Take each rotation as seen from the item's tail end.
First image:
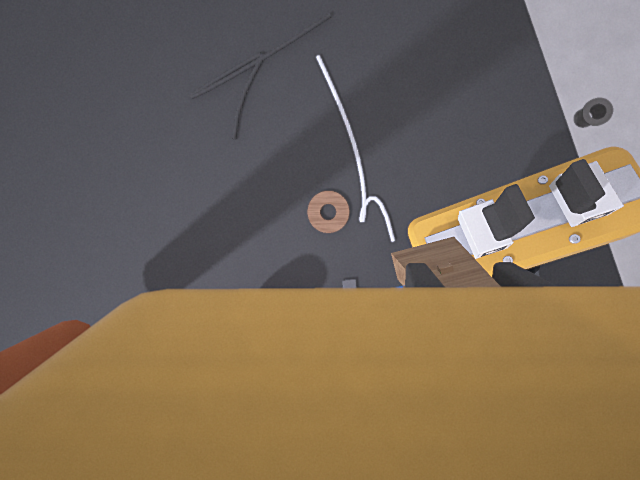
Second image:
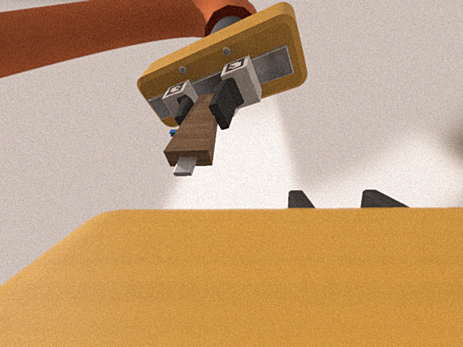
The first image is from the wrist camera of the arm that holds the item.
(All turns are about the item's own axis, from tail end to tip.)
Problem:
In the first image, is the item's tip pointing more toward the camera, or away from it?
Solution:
away
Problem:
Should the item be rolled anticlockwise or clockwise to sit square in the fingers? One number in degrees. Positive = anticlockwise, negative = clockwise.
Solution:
-15
